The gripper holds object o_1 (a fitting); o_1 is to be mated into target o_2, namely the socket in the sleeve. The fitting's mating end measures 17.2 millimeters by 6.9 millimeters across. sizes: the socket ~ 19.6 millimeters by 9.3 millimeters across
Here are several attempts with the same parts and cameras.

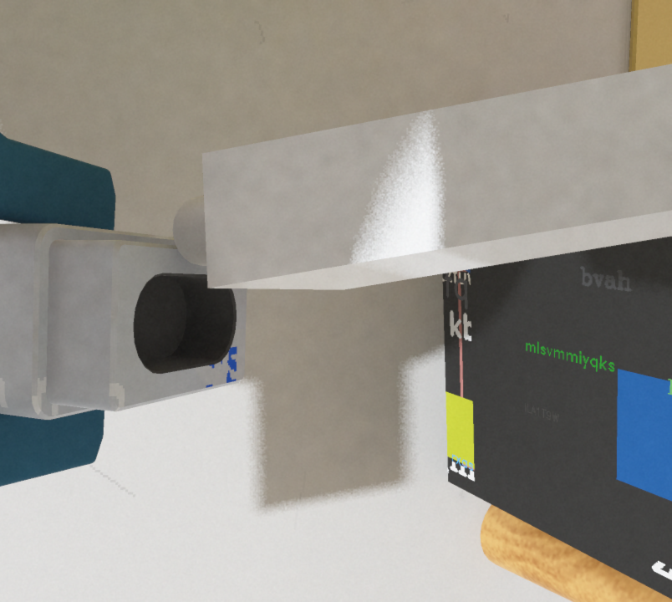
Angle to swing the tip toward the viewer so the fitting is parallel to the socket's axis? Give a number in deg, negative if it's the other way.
+19

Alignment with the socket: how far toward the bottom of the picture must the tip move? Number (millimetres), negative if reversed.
+9

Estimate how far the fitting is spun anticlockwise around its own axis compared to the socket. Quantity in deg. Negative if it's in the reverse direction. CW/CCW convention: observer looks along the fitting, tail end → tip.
-1
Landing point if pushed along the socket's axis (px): [210, 235]

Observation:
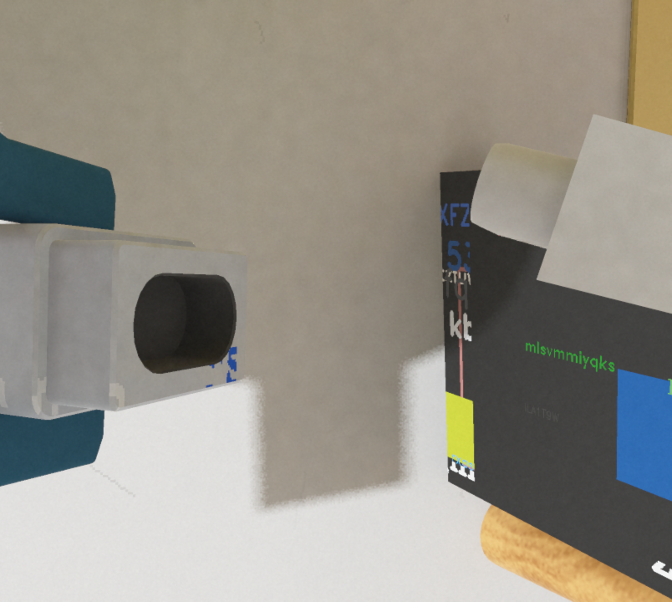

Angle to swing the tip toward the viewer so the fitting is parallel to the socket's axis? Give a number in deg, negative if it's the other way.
-1

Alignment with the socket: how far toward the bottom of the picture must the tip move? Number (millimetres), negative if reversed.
+13

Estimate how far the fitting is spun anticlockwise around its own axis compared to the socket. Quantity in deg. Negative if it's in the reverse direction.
0
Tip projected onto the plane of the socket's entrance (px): [196, 197]

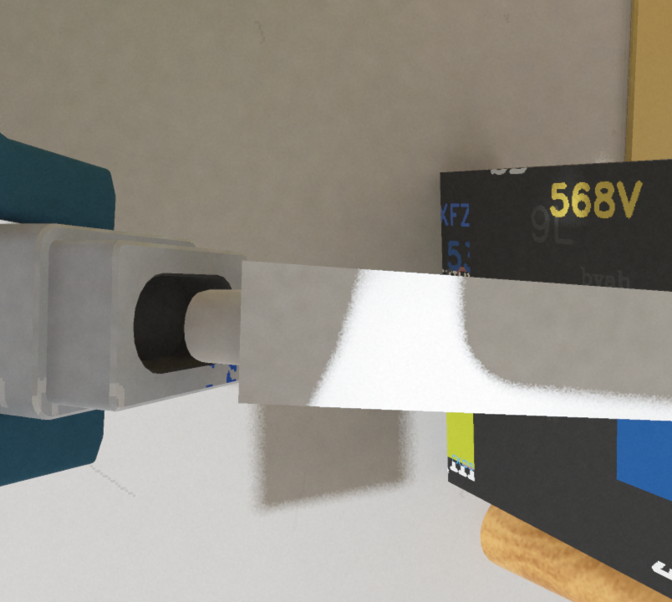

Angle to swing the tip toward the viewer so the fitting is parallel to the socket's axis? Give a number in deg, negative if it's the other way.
0

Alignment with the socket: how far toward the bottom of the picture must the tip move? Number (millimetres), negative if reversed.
0

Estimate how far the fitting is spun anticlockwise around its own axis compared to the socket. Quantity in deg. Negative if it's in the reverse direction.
0
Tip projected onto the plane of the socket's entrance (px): [190, 321]

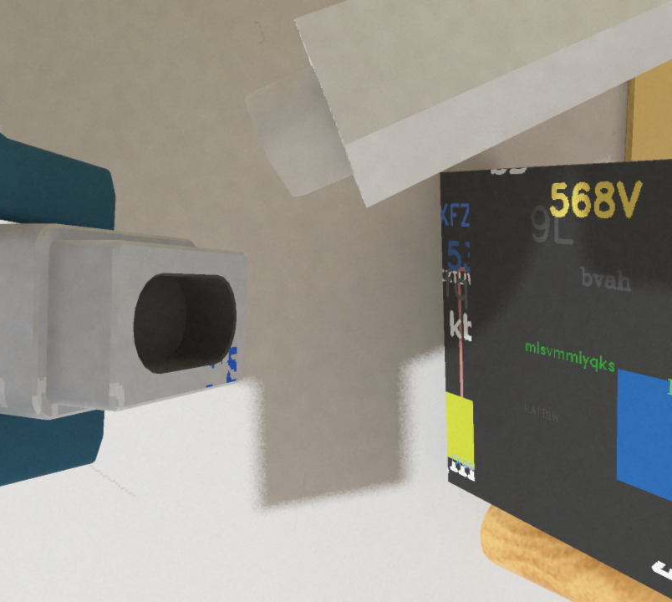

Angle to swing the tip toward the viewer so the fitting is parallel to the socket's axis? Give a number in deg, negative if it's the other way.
-18

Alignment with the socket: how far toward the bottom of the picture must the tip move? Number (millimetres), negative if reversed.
+17

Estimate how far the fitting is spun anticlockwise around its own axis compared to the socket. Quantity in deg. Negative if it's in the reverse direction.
-7
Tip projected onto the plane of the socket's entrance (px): [192, 155]
